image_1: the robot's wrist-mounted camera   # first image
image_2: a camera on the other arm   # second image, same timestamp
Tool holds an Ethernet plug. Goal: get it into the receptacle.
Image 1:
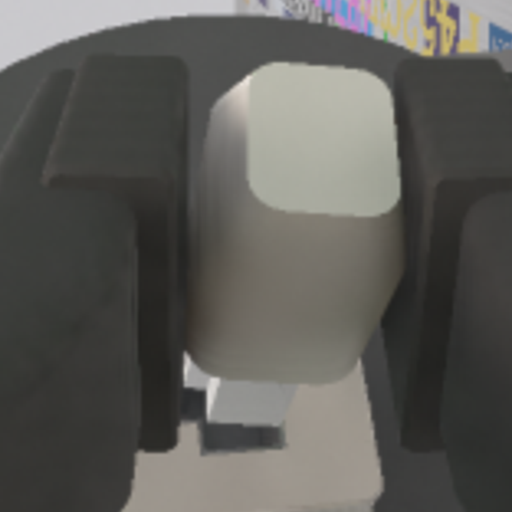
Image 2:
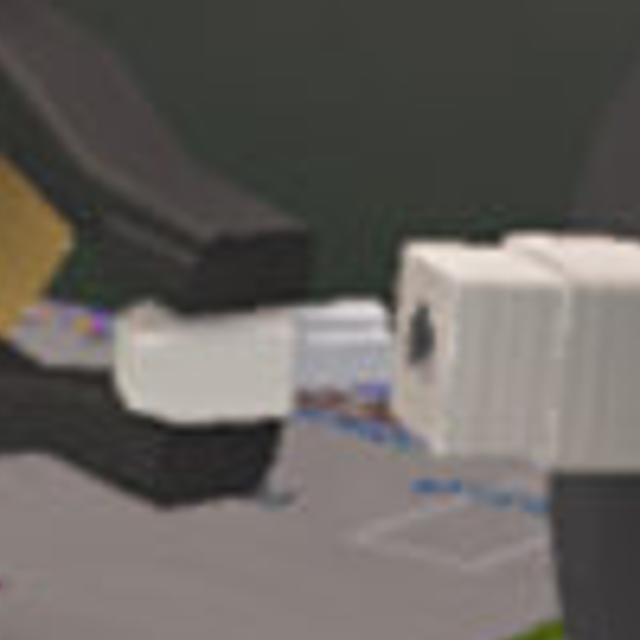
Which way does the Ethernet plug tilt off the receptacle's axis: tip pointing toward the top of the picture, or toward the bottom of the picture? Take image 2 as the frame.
Up
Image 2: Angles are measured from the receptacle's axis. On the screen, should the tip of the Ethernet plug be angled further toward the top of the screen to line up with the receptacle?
No
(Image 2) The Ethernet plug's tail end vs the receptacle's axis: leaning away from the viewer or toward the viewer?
Toward
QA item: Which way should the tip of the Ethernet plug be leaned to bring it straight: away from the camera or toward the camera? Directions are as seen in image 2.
The tip should be leaned 3° toward the camera.
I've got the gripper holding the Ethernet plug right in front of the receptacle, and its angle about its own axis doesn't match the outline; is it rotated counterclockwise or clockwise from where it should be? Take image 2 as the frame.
It's rotated 8° clockwise from where it should be.
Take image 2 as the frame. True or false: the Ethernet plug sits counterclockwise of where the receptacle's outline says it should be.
False.
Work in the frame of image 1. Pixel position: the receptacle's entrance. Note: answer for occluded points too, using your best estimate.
(236, 388)
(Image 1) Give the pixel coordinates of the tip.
(243, 368)
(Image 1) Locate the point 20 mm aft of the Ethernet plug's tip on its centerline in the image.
(281, 260)
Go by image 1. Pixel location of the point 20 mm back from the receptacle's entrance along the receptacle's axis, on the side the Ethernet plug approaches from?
(255, 303)
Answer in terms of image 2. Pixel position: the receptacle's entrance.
(420, 346)
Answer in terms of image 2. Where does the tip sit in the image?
(381, 346)
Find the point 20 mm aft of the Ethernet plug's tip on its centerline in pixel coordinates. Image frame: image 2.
(244, 354)
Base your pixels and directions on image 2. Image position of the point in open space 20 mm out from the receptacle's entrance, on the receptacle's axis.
(282, 341)
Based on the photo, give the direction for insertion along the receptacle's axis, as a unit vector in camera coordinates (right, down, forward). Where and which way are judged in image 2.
[0.94, 0.08, 0.33]
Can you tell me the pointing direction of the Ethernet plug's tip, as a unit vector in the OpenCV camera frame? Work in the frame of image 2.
[0.93, 0.00, 0.38]
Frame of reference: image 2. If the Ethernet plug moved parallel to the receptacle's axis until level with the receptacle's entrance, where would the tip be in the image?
(419, 347)
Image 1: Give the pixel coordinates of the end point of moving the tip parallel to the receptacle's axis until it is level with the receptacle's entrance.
(238, 389)
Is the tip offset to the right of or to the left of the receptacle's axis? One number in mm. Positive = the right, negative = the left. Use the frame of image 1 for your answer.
0
